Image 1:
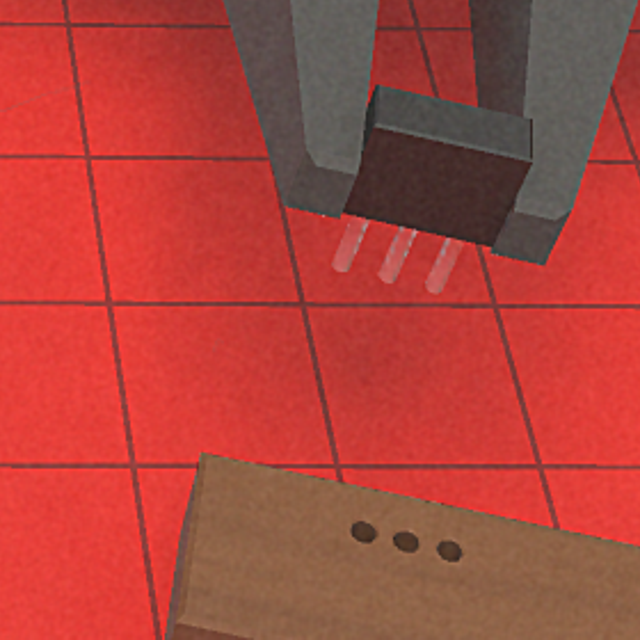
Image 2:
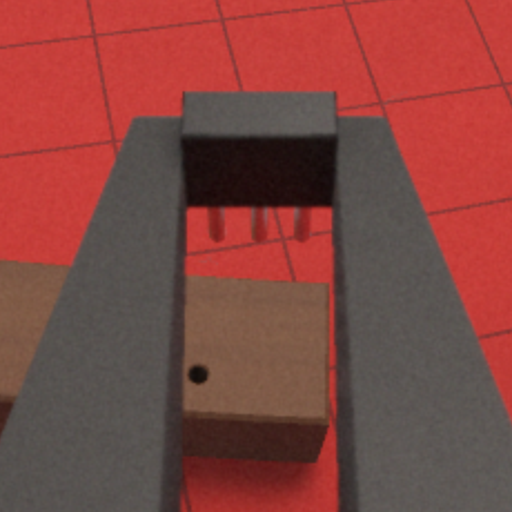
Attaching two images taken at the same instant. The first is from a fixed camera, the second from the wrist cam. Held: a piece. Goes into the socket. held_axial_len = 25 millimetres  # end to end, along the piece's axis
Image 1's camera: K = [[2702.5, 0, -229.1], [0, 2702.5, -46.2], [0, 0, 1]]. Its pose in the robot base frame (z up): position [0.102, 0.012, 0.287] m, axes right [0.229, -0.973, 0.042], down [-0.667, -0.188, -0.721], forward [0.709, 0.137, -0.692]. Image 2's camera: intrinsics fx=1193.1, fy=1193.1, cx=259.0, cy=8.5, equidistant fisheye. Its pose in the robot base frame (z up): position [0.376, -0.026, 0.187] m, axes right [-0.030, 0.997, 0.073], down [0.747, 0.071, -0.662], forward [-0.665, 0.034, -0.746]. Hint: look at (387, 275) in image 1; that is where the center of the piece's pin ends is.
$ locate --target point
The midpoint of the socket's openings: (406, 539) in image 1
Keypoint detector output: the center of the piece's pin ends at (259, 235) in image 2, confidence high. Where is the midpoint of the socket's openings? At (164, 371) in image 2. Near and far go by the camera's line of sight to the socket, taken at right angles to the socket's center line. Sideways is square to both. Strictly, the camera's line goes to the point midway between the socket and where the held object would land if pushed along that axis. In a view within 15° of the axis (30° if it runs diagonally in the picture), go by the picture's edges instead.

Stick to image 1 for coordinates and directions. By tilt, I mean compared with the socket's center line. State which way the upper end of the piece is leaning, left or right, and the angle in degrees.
Right, 4 degrees

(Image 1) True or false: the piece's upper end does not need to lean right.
true

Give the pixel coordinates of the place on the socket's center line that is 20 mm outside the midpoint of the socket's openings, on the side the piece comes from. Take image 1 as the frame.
(442, 439)

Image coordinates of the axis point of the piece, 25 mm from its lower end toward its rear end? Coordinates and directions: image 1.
(454, 121)

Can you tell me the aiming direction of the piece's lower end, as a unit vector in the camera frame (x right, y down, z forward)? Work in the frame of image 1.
[-0.11, 0.71, 0.69]

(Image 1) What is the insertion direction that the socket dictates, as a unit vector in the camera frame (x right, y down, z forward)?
[-0.04, 0.72, 0.69]

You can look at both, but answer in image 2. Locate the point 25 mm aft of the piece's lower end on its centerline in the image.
(259, 113)

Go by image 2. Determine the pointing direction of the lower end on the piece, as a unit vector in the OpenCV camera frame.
[0.00, 0.66, 0.75]

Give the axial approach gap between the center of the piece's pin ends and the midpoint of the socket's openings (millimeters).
44 mm

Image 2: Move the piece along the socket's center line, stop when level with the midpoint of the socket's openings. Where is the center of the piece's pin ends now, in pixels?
(238, 382)

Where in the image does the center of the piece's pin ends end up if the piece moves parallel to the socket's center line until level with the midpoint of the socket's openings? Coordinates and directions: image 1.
(313, 512)
